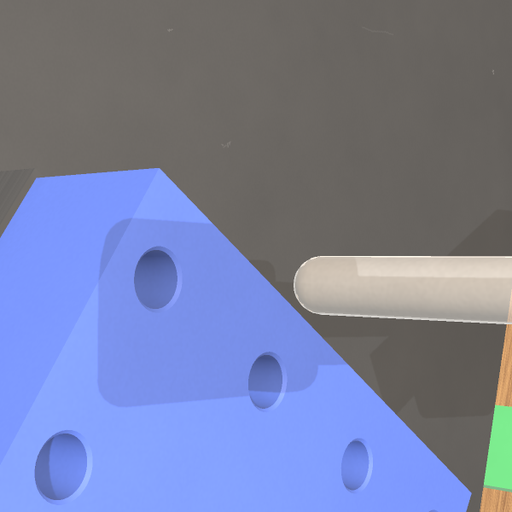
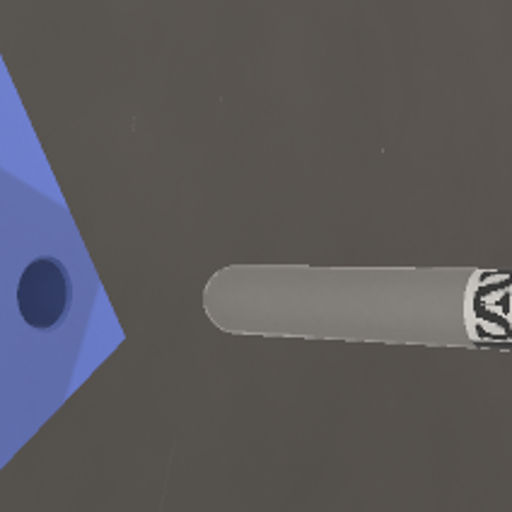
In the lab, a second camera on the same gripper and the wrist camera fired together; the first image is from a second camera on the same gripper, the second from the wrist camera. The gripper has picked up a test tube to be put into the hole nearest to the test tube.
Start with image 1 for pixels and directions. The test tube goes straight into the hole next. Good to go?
Yes. It's lined up and straight, so slide it straight in.
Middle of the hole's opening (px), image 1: (158, 279)
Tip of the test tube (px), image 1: (300, 284)
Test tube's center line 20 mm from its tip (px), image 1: (419, 287)
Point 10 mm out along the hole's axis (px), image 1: (202, 280)
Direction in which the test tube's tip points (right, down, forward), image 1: [-0.73, 0.05, 0.68]
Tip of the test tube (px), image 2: (211, 298)
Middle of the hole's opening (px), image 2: (45, 294)
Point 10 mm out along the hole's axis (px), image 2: (96, 296)
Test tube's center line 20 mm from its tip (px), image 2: (350, 303)
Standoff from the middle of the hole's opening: 30 mm
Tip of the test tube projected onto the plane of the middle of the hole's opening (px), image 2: (44, 292)
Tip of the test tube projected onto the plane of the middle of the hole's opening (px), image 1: (158, 280)
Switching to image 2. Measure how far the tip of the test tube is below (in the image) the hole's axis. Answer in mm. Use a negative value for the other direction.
0
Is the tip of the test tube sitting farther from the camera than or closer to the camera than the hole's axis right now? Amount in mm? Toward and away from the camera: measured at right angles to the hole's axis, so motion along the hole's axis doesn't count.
0 mm
